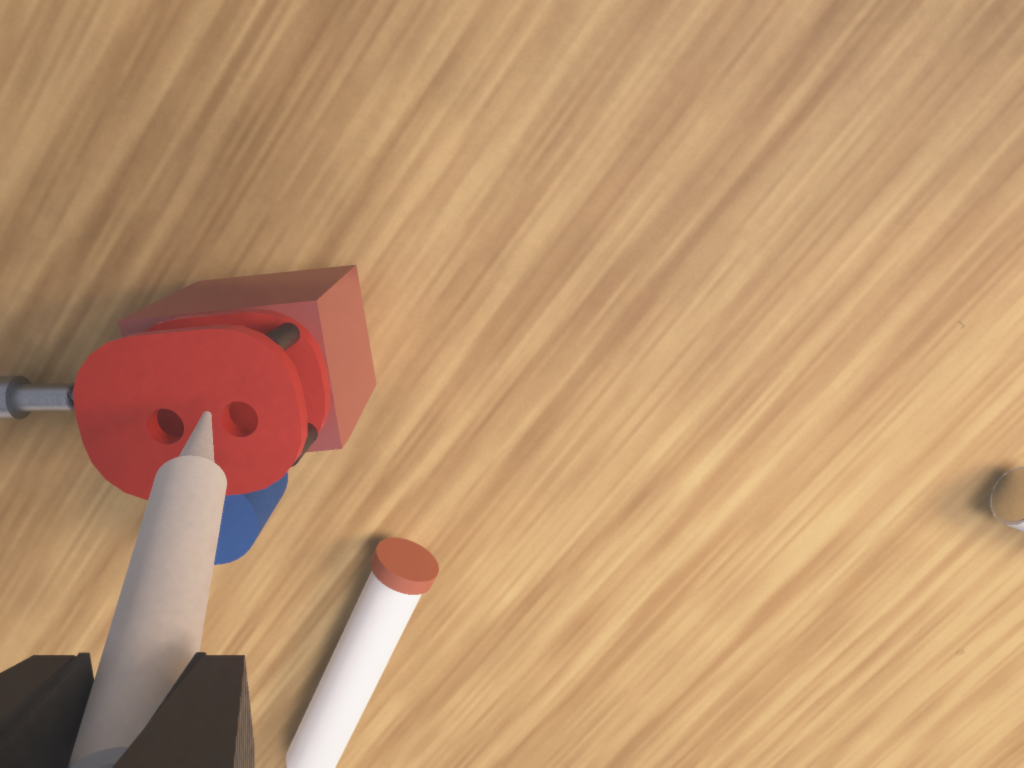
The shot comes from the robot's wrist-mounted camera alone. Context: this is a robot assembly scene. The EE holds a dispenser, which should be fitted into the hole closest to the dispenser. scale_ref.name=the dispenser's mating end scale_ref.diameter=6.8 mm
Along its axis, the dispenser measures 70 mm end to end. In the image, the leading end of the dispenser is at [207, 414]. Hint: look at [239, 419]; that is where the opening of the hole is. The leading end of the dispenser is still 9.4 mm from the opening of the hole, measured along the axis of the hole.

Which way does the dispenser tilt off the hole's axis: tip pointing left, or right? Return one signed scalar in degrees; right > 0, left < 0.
-13
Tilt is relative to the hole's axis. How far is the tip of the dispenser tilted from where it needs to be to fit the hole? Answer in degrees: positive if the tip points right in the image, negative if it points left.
-13°
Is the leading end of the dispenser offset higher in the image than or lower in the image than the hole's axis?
Higher
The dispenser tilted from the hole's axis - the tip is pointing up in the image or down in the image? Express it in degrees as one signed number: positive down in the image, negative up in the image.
-16
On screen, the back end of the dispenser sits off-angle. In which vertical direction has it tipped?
Down
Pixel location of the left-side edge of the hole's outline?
[220, 419]
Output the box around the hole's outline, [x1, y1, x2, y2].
[220, 401, 258, 437]
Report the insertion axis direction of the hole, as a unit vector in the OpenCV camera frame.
[0.00, -0.26, 0.97]
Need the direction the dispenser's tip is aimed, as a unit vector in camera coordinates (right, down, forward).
[-0.22, -0.51, 0.83]
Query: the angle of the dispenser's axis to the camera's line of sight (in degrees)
33
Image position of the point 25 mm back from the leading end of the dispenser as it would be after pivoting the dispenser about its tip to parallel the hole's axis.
[138, 464]
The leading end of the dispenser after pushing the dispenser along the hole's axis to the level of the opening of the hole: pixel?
[226, 399]
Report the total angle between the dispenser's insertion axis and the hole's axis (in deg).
21
